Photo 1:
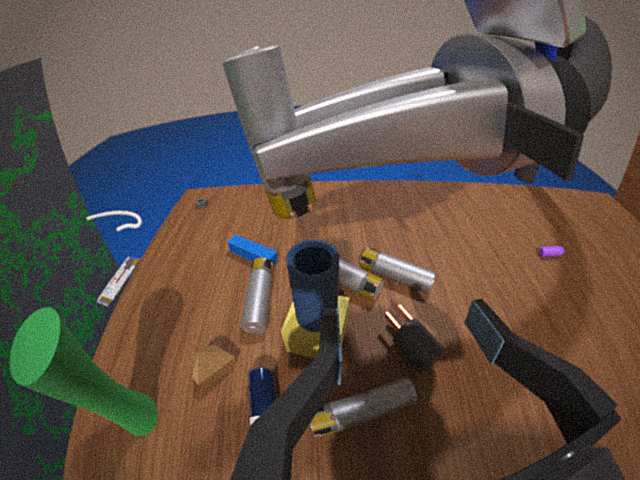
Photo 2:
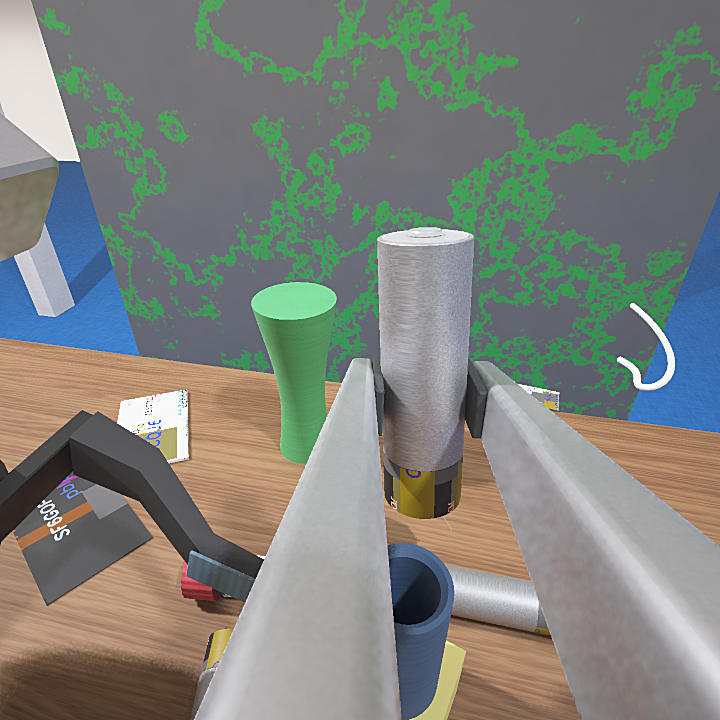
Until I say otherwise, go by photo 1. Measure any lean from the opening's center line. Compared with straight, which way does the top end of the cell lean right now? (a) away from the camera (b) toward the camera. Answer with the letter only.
b

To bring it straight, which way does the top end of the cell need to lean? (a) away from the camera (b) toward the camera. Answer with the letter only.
a

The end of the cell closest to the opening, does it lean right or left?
It leans right.

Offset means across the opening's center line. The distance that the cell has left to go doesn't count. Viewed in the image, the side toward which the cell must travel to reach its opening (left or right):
Right

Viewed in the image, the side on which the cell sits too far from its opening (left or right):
Left

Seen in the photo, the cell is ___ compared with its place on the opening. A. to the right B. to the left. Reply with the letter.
B

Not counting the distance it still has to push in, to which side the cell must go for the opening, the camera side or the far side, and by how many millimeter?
To the camera side, 2 mm.

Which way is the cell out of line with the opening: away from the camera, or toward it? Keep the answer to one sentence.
It is out of line away from the camera.
